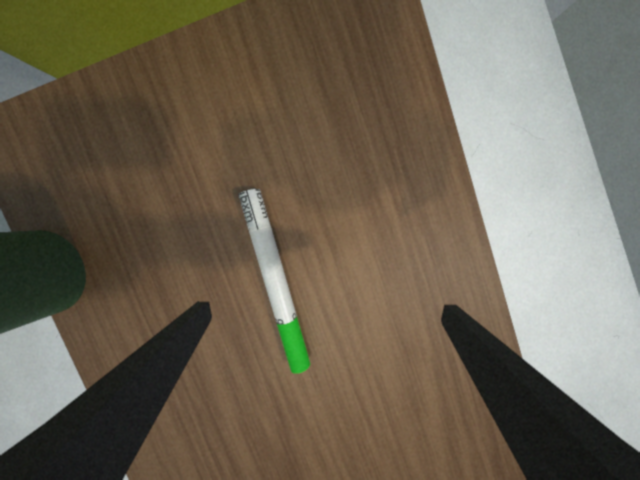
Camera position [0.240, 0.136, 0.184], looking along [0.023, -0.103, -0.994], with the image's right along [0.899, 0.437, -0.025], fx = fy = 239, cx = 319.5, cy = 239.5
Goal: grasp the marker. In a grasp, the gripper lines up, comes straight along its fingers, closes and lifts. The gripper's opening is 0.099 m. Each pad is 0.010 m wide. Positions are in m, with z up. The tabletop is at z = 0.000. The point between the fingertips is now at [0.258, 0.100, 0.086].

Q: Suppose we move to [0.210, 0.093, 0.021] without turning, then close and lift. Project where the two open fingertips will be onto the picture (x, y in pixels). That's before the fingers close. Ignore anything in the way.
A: [189, 251] and [330, 252]

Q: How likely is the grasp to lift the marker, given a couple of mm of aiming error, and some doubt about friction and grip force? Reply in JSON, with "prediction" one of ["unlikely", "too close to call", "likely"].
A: {"prediction": "unlikely"}
